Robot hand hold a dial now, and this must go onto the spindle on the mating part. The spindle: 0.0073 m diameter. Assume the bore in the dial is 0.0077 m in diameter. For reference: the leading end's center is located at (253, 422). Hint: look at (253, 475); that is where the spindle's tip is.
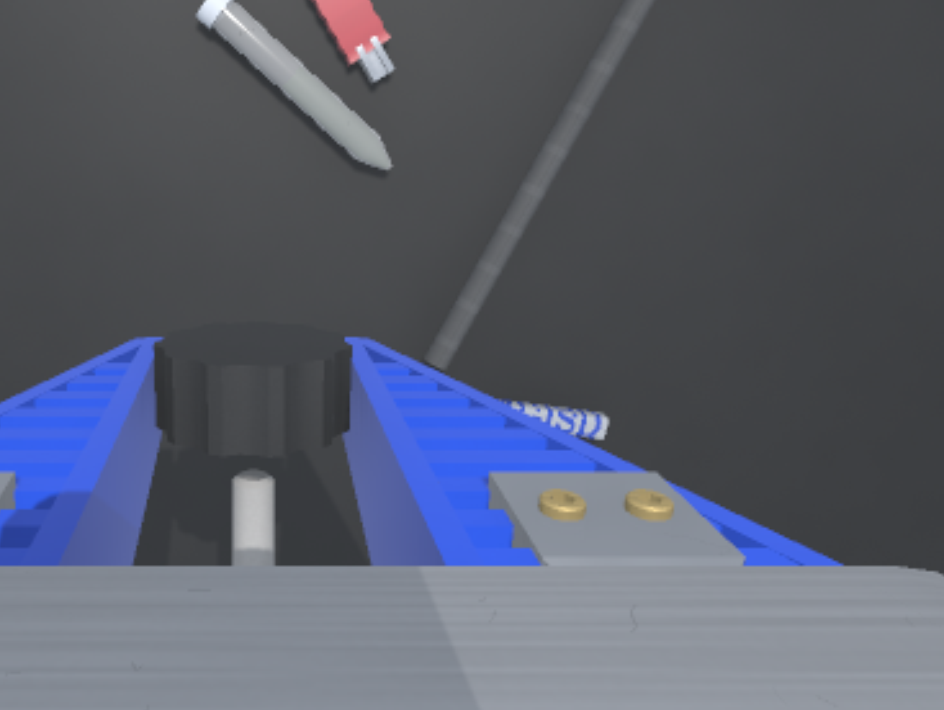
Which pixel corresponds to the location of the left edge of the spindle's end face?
(238, 475)

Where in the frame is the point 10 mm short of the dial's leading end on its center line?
(252, 365)

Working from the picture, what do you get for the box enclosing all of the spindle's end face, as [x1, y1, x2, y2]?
[238, 469, 267, 480]

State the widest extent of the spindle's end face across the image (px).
29 px

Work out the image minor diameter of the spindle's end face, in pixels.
11 px

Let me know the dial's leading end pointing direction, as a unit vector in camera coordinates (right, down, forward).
[0.00, 0.97, 0.23]

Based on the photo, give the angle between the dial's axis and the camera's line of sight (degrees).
71°

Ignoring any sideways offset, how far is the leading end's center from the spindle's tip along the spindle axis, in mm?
11.3 mm

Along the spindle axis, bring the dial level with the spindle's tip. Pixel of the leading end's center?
(253, 484)

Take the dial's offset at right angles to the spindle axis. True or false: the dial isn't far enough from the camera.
True

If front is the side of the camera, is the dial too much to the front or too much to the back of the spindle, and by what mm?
Too much to the front, 4.3 mm.
